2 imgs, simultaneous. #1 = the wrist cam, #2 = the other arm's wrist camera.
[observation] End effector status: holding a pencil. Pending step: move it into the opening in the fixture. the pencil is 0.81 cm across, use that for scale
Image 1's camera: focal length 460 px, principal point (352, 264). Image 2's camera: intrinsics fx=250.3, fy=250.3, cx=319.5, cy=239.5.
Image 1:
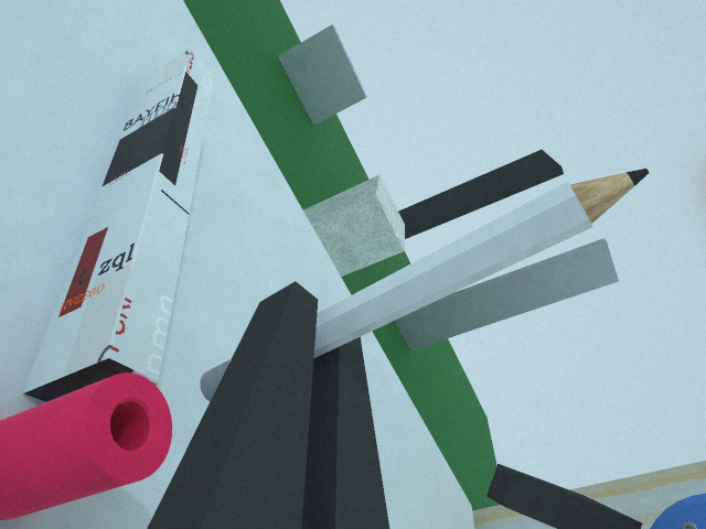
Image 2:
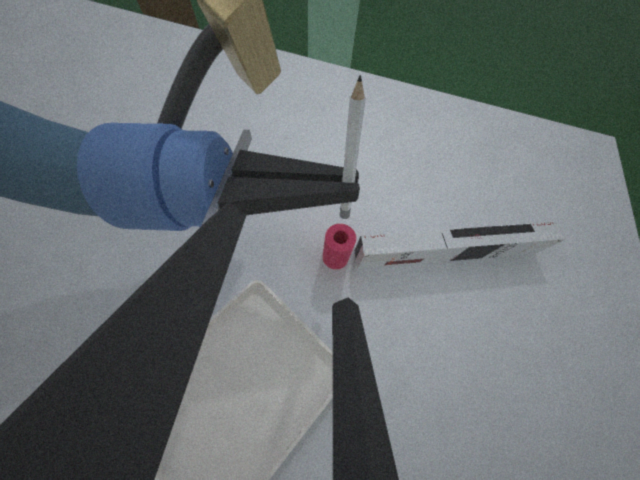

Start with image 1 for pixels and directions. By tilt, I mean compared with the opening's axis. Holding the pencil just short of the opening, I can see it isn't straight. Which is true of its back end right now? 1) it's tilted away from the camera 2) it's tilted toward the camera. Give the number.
2
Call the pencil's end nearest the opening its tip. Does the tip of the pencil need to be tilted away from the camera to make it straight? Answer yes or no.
no
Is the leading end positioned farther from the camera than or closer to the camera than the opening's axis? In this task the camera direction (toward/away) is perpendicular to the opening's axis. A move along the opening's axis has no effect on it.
closer
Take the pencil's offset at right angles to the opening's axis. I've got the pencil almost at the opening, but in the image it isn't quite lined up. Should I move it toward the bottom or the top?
bottom
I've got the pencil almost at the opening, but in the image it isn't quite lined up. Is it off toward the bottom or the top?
top
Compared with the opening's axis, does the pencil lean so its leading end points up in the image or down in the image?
down
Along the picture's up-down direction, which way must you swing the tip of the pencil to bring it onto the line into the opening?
Upward
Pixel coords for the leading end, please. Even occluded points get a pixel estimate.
(211, 387)
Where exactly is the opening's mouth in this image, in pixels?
(132, 424)
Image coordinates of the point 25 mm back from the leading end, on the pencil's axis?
(287, 350)
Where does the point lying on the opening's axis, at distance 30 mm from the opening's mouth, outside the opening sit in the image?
(225, 392)
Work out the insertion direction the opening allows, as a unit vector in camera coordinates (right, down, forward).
[-0.89, 0.36, 0.29]
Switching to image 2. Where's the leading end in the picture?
(344, 216)
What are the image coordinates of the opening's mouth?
(340, 237)
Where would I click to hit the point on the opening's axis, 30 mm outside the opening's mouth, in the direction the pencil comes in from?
(345, 219)
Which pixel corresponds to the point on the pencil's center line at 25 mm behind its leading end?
(347, 191)
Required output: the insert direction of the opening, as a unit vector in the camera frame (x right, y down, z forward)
[-0.04, 0.44, 0.90]
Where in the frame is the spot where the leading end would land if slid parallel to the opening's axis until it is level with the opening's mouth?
(340, 233)
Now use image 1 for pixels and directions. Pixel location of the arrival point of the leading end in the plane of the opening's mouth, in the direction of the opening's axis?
(121, 420)
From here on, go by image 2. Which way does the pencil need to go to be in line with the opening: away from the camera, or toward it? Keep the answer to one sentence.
It needs to go toward the camera.
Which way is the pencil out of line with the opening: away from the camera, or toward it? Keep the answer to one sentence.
It is out of line away from the camera.
